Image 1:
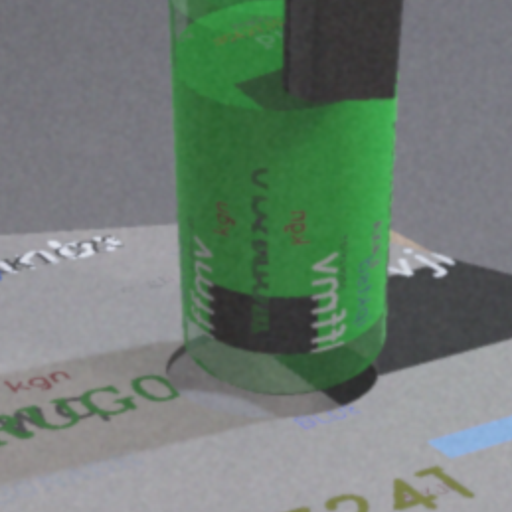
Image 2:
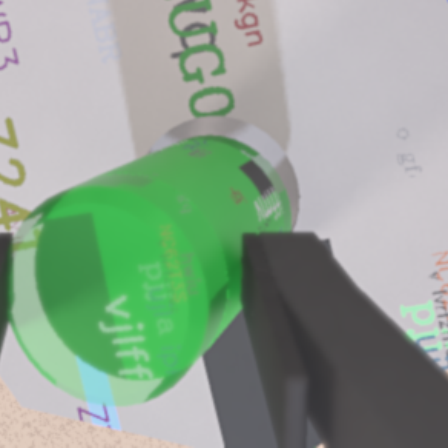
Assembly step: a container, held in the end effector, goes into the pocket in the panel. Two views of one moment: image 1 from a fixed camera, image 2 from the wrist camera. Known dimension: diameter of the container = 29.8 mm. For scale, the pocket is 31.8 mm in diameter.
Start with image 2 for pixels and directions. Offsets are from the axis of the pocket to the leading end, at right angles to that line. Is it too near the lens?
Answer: No
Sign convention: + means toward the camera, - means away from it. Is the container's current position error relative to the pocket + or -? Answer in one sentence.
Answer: The error is -.
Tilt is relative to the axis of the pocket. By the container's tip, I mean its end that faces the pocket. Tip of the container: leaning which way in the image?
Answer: Right
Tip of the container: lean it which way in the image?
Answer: Left
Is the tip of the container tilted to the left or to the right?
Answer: The tip is tilted to the right.
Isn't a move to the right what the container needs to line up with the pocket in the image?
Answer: No
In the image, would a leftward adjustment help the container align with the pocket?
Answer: Yes
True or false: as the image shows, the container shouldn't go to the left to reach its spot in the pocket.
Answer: False
